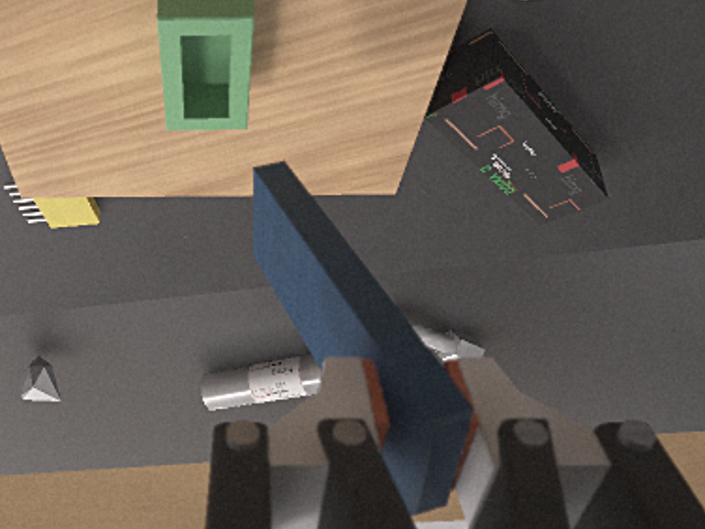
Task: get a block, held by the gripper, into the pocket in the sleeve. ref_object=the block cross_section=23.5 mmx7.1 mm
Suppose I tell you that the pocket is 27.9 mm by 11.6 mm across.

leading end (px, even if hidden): (267, 208)
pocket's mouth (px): (206, 79)
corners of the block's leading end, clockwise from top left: (255, 168), (279, 162), (278, 245), (255, 250)
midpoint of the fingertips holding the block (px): (399, 392)
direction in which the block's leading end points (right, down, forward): [-0.29, -0.63, 0.72]
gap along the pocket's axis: 36.4 mm
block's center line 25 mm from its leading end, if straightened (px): (271, 310)

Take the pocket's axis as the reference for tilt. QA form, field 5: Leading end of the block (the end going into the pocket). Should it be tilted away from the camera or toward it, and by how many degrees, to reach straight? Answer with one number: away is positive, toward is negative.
-21.7°

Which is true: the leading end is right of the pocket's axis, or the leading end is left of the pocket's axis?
right

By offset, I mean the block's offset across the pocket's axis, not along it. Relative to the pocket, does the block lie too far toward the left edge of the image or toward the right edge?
It lies too far toward the right edge.

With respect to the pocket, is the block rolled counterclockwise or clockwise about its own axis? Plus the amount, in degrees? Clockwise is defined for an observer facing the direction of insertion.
1.1 degrees clockwise

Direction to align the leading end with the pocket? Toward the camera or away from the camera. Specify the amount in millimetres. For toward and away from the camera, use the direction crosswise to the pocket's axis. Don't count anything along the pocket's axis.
1.5 mm toward

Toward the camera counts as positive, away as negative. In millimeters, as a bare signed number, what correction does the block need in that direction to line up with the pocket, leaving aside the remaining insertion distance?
1.5

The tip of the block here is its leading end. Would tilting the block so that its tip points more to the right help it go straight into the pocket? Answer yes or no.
yes

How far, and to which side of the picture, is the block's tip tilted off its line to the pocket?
18.3° to the left
